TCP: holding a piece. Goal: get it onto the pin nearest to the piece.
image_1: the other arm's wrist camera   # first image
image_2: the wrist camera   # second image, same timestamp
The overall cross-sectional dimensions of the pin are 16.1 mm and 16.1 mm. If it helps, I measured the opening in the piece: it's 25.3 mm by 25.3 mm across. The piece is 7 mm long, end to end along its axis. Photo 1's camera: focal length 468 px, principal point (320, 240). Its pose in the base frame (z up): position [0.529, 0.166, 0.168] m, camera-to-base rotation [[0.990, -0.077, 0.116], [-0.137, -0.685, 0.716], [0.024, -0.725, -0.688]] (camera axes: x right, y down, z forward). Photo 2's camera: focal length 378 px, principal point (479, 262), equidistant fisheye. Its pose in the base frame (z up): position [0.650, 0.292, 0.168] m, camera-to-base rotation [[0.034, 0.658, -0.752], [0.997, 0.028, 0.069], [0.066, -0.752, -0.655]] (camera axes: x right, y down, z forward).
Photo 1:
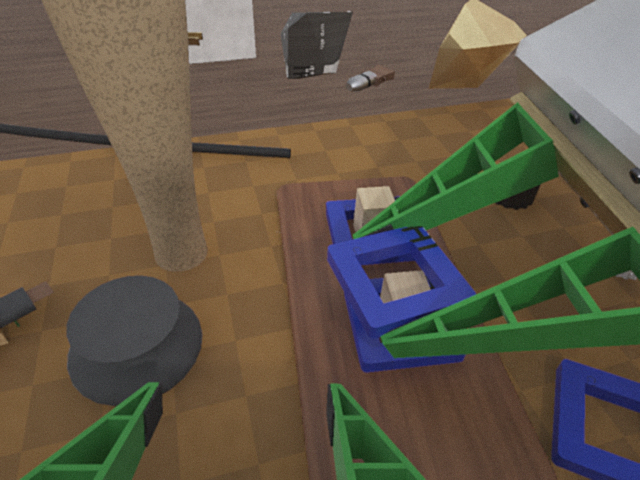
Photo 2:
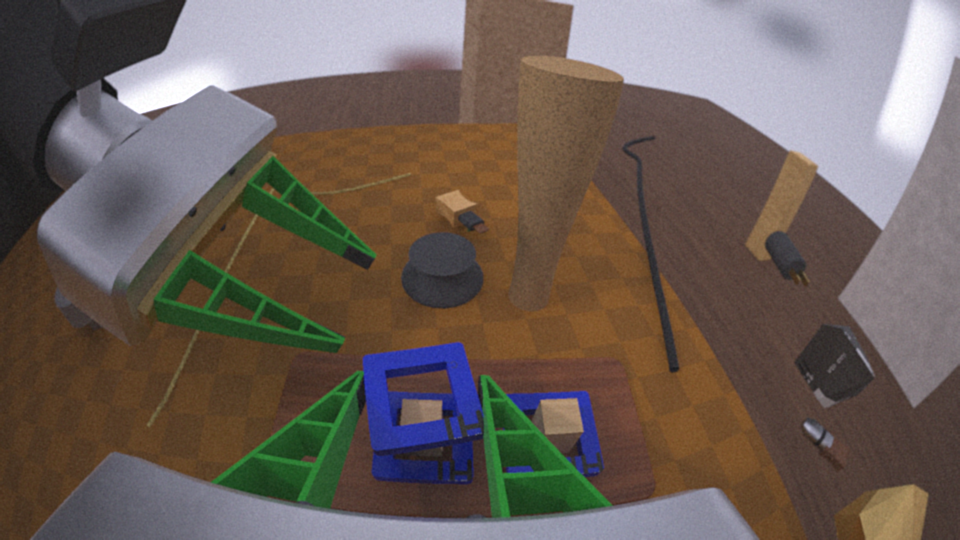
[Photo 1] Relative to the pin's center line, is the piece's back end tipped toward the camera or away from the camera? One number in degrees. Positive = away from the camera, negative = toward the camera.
1
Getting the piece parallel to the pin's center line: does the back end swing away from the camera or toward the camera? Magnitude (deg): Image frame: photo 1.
Toward, 1°
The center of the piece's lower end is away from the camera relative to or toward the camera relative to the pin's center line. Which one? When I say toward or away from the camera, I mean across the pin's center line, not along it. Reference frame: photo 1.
Toward
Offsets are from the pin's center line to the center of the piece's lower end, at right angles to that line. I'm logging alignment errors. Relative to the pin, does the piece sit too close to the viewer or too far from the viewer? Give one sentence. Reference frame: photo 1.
It sits too close to the viewer.
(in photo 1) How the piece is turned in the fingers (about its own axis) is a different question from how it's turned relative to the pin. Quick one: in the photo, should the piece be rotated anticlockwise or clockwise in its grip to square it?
It should be rotated clockwise in its grip.
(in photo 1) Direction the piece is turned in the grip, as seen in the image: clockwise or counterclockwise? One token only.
counterclockwise
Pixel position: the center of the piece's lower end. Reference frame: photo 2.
(421, 400)
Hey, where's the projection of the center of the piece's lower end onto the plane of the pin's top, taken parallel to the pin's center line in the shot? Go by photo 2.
(422, 404)
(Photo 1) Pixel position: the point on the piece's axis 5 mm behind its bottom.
(398, 273)
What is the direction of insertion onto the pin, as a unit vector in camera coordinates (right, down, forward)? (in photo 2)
[-0.07, 0.75, 0.66]
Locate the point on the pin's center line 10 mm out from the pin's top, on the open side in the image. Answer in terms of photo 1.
(413, 269)
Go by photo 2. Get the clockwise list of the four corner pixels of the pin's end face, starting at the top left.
(402, 399), (441, 400), (441, 436), (399, 434)
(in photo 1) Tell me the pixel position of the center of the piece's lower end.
(396, 282)
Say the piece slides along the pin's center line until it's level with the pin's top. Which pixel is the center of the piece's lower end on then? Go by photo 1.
(395, 288)
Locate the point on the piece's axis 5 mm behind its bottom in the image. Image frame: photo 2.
(420, 394)
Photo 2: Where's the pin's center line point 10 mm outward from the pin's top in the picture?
(419, 406)
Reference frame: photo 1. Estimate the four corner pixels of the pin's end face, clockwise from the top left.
(384, 273), (422, 270), (435, 301), (394, 305)
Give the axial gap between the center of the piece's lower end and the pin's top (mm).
3.7 mm
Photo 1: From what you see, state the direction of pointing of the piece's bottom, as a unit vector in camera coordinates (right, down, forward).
[-0.03, 0.73, 0.68]
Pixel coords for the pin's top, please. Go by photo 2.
(421, 417)
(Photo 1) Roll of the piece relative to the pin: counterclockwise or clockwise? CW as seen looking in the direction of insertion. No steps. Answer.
Counterclockwise
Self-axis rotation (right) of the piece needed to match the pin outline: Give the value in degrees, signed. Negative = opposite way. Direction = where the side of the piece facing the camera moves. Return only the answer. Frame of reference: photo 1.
-13
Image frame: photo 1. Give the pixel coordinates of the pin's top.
(409, 287)
